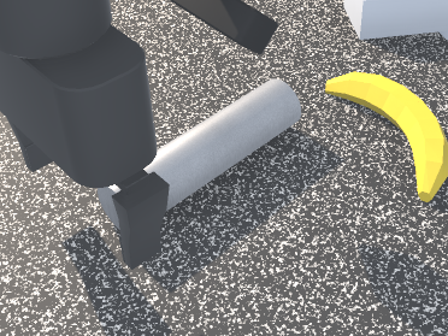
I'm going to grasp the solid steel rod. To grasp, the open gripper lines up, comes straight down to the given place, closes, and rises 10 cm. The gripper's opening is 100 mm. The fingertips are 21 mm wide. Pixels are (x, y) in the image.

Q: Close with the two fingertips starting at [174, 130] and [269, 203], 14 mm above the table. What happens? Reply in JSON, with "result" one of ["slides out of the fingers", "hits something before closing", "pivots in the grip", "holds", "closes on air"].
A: {"result": "holds"}
